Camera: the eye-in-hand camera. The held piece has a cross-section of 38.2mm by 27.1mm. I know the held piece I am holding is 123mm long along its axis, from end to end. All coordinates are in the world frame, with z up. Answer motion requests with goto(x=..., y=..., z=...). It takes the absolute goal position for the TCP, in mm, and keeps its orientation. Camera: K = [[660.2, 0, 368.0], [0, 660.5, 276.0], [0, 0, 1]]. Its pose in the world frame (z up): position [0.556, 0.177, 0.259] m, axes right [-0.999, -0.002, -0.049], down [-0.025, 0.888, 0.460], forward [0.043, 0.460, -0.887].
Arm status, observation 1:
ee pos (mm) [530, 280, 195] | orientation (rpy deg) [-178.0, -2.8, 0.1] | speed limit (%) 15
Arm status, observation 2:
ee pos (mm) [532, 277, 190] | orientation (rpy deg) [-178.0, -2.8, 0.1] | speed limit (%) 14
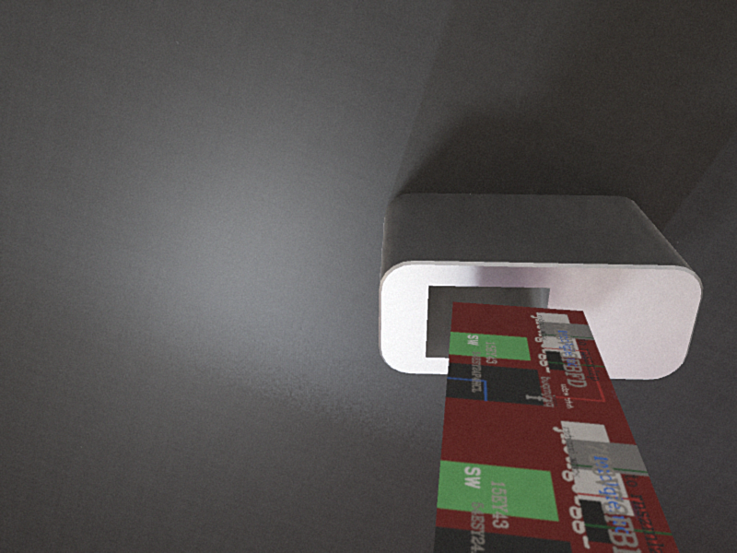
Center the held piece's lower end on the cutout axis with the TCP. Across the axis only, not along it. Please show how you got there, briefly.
Now at [532, 277, 190]
Move by [6, 6, 0]
x: 532 + 6 = 538
y: 277 + 6 = 283
z: 190 + 0 = 190
Answer: goto(x=538, y=283, z=190)

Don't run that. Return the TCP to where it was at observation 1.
goto(x=530, y=280, z=195)

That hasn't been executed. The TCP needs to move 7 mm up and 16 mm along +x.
goto(x=548, y=277, z=197)
